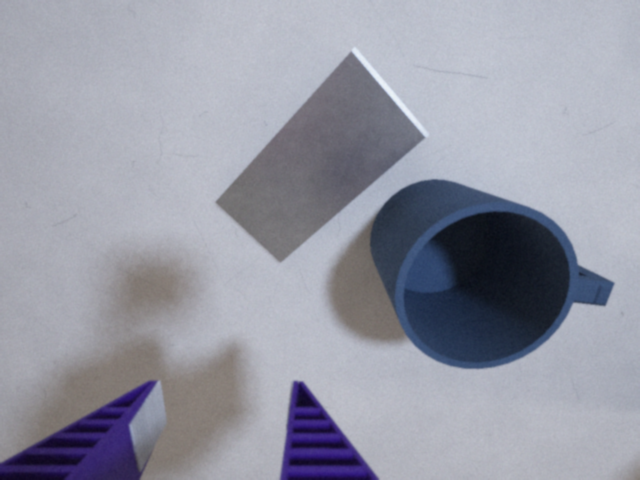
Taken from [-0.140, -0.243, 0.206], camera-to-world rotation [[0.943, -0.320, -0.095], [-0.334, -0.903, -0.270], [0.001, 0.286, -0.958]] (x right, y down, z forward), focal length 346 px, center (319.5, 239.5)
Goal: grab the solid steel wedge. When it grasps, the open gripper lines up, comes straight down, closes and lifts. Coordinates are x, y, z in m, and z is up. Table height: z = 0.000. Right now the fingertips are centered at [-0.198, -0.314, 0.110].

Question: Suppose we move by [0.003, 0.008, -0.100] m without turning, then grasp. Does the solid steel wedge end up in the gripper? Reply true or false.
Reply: false

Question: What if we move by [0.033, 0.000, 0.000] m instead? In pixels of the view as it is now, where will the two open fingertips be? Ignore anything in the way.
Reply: [254, 374] and [385, 374]

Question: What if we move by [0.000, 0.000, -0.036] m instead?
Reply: [199, 341] and [298, 342]

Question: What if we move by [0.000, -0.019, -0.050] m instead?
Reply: [225, 356] and [313, 357]

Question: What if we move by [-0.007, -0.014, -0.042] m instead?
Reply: [202, 362] and [294, 363]

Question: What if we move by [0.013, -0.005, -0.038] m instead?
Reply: [233, 339] and [331, 339]

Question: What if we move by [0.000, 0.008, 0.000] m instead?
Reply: [152, 382] and [282, 382]

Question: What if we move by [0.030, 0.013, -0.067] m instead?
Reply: [262, 269] and [348, 269]
